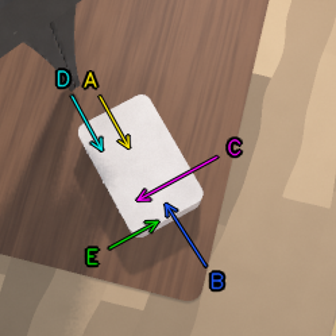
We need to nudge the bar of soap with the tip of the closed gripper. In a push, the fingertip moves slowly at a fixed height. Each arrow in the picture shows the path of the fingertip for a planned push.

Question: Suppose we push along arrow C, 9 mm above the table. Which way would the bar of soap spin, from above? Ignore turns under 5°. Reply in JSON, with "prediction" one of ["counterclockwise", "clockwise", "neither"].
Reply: {"prediction": "clockwise"}
